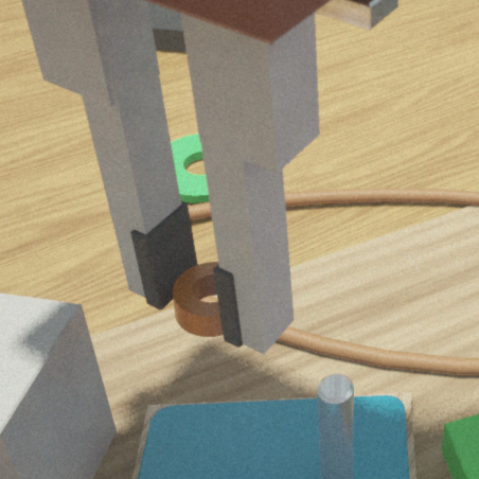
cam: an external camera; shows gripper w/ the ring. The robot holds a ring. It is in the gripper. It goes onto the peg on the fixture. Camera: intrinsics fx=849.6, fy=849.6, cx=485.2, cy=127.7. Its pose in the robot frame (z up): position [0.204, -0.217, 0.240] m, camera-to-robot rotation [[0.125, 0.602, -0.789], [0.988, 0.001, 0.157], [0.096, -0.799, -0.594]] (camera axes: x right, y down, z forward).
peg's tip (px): (335, 386)
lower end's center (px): (213, 309)
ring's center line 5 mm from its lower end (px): (213, 297)
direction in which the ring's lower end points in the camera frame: [-0.14, 0.81, 0.56]
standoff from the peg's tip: 0.0139 m
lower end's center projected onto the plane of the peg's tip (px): (217, 338)
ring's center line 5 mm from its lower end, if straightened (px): (212, 298)
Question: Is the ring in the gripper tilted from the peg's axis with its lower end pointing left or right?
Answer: left
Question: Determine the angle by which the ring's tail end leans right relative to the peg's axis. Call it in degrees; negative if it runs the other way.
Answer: 3
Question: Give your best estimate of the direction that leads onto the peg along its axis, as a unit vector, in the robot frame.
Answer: [0.00, 0.00, -1.00]
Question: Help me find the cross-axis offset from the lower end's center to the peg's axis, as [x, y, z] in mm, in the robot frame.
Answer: [19.7, 36.8, 0.0]
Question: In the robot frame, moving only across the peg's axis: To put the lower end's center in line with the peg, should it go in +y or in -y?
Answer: +y
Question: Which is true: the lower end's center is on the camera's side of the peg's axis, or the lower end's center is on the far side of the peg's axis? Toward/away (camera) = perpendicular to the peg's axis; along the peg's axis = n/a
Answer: far side
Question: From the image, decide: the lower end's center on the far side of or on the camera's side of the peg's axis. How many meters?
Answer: far side, 0.0244 m
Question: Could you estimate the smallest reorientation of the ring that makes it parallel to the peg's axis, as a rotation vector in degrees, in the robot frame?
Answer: [3, 2, 0]
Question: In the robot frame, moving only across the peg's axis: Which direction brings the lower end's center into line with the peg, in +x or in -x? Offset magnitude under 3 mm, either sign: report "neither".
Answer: +x
